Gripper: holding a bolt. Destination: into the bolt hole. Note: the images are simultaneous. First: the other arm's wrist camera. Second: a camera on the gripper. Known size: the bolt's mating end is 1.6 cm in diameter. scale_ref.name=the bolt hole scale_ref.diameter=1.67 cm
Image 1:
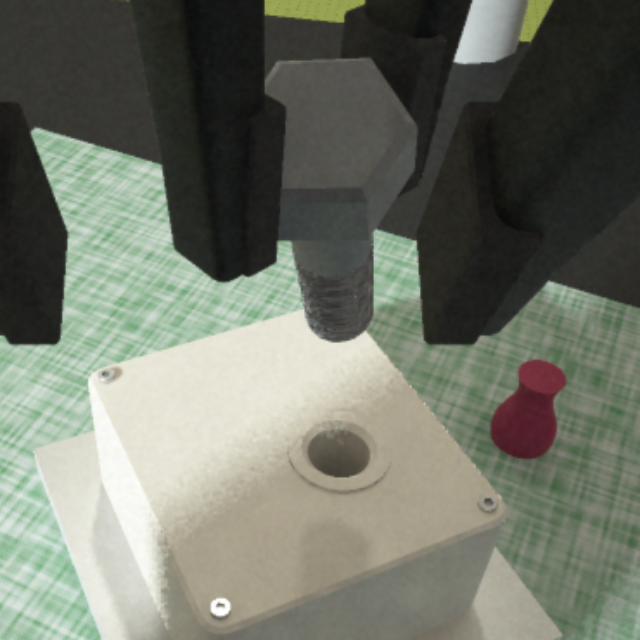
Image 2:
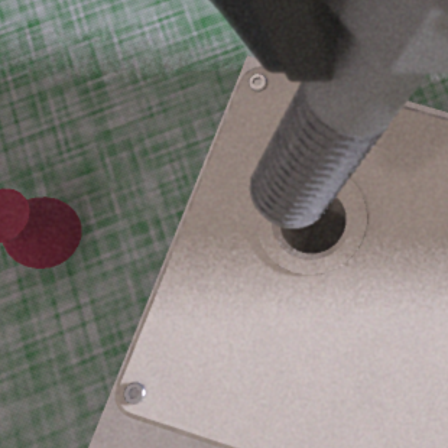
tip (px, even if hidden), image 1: [338, 311]
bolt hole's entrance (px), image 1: [339, 448]
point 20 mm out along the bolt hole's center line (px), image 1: [347, 396]
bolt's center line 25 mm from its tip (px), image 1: [334, 265]
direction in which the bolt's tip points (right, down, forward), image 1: [0.14, 0.30, 0.94]
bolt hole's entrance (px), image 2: [312, 219]
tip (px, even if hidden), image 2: [288, 192]
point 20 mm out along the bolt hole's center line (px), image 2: [299, 200]
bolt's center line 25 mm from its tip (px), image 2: [329, 128]
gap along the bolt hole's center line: 46.4 mm
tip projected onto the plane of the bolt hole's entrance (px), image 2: [320, 236]
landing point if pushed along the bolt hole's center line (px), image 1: [321, 443]
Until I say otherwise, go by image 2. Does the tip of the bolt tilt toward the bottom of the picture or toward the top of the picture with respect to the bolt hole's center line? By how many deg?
13° down
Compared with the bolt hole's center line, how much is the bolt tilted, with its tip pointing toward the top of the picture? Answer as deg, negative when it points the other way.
-13
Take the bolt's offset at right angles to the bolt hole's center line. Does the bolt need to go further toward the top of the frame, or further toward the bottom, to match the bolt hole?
Further toward the top
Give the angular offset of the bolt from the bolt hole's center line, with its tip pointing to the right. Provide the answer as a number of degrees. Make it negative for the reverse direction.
-24
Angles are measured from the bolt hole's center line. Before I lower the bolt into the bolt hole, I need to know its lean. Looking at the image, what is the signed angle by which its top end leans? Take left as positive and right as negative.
-24°
